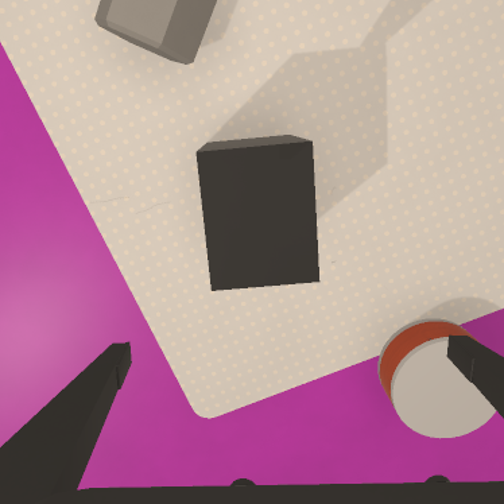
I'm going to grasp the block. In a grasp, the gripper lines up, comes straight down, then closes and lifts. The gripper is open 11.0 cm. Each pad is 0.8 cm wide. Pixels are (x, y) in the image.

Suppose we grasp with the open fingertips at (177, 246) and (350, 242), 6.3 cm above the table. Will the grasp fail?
No.
